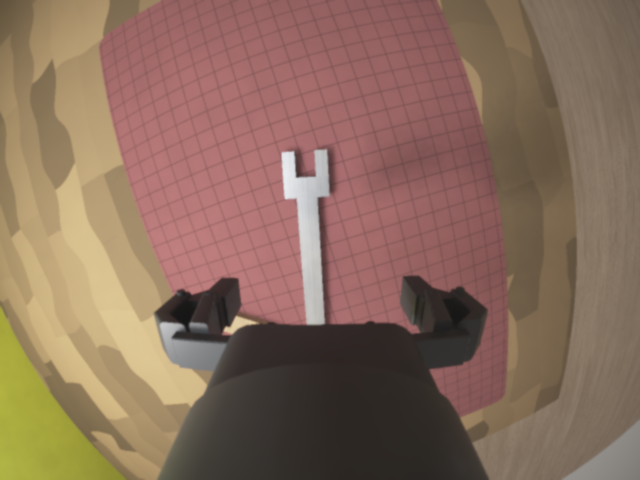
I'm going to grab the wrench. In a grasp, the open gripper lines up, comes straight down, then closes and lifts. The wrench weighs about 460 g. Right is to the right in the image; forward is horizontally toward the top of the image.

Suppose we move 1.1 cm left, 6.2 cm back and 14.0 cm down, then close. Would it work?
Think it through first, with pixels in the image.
Open fingertips: (267, 290) and (351, 289)
Their height above the table: 0.6 cm
Way in: clear.
The fingers overlap it by 0.5 cm from their tips.
Width at the pads: 1.8 cm
Once gripped, the pads press on it head-on.
Weight: about 460 g
Center of mass: (311, 256), 3.8 cm horizontally from the middle of where it's gripped
The pads can hold that.
Answer: Yes.

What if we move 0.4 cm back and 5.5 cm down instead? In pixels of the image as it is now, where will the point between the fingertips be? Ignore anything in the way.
(320, 265)

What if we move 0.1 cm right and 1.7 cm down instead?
(322, 280)

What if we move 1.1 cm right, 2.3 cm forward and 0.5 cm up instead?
(342, 255)

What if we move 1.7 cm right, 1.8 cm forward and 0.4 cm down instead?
(351, 258)

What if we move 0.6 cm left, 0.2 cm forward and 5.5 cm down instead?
(312, 257)

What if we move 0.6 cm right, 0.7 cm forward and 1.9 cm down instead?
(330, 268)

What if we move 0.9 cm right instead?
(337, 291)

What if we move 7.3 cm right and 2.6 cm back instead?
(438, 327)
